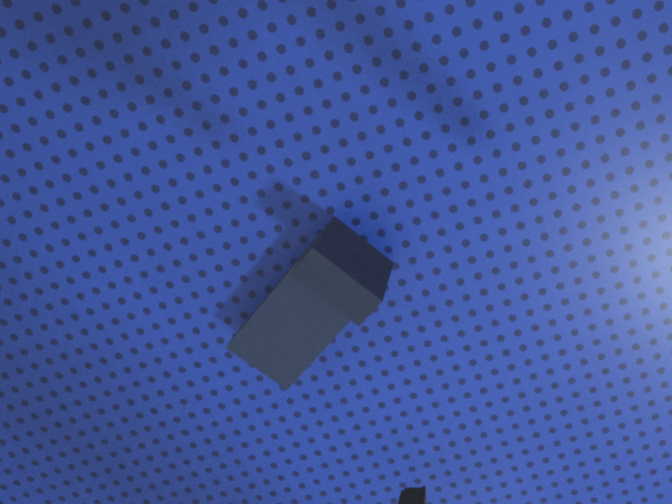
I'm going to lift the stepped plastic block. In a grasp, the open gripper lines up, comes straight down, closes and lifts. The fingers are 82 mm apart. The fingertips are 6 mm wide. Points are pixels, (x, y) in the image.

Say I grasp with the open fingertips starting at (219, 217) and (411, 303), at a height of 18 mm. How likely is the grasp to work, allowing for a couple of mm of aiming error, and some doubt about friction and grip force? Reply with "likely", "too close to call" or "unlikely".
likely
